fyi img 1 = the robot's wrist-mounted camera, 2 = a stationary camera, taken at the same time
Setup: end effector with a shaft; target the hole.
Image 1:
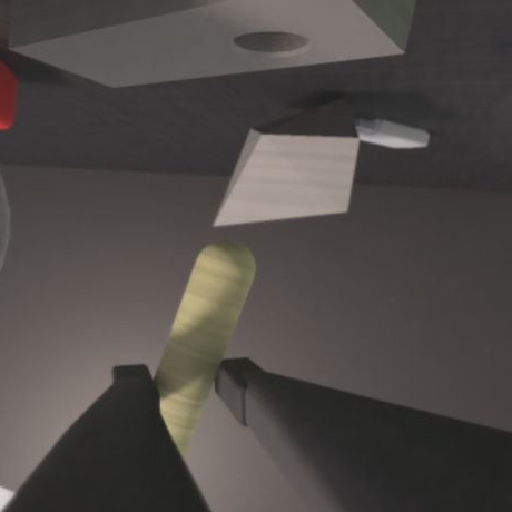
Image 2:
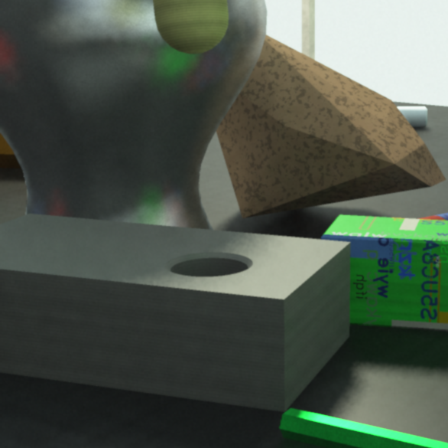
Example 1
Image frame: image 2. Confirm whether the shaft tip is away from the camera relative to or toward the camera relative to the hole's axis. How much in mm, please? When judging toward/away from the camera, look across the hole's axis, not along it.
Toward, 1 mm
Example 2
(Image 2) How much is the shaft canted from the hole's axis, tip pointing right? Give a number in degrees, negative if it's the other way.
+4.8
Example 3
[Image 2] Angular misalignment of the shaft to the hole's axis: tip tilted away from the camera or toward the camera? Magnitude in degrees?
Toward, 10.3°
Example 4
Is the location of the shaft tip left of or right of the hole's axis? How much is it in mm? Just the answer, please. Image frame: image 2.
Left, 2 mm
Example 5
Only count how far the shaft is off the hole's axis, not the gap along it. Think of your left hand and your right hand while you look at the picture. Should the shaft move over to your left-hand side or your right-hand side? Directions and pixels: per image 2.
It should move over to the right-hand side.
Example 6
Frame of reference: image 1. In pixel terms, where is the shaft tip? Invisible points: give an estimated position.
(235, 241)
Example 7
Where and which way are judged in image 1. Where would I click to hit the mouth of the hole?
(269, 45)
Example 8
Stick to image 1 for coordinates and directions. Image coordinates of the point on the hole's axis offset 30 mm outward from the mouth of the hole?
(246, 185)
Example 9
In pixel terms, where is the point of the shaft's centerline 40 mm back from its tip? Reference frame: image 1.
(178, 393)
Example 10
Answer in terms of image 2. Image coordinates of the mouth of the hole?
(209, 264)
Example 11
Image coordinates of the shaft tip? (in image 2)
(196, 53)
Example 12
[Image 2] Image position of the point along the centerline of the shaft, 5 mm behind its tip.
(193, 27)
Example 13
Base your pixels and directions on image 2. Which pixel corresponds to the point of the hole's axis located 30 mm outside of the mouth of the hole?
(205, 118)
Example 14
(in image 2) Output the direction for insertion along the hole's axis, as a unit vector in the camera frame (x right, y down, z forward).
[-0.01, 0.97, 0.24]
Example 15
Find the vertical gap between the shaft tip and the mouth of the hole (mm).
43 mm
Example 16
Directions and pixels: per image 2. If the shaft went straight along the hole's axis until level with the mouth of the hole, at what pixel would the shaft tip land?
(201, 264)
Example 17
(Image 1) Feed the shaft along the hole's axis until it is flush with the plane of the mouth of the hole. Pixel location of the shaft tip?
(266, 47)
